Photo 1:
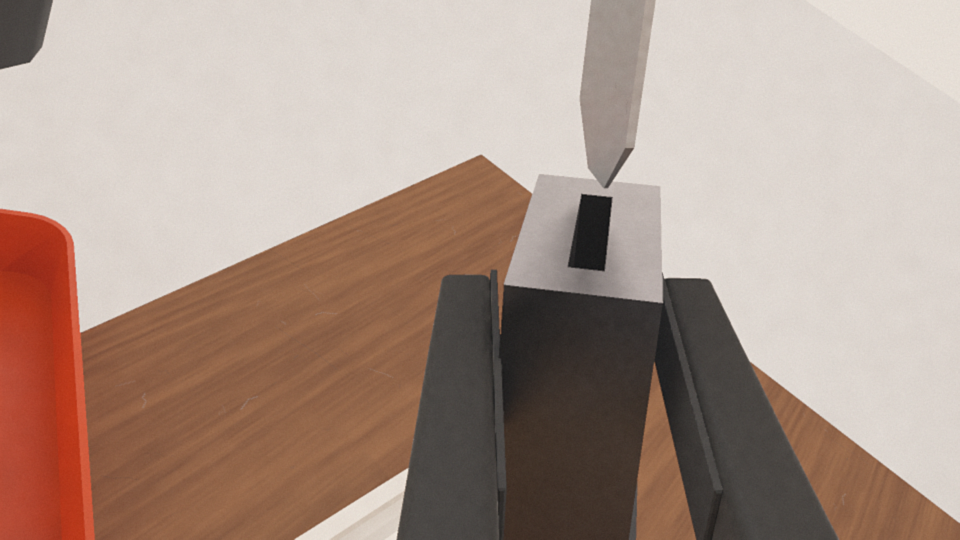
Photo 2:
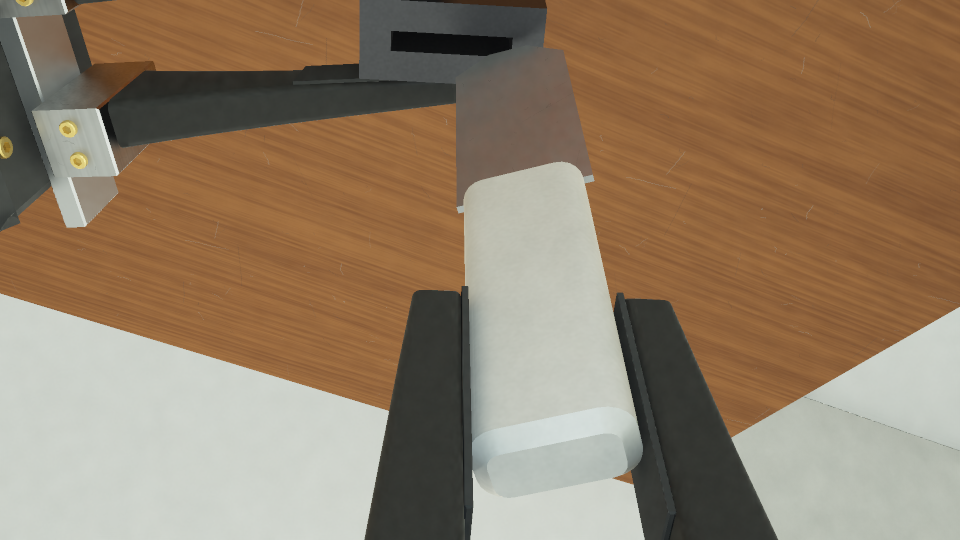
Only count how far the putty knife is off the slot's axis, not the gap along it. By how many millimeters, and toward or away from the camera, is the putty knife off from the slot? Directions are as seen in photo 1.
11.8 mm away from the camera.
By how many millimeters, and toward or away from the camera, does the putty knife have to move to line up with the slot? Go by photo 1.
11.8 mm toward the camera.
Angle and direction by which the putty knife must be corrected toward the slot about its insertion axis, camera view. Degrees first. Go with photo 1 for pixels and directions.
18° clockwise
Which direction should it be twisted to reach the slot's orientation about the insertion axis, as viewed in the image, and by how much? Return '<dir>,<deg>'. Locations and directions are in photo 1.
clockwise,18
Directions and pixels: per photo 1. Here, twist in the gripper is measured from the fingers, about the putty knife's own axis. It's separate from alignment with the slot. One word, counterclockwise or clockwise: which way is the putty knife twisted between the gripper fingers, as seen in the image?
counterclockwise
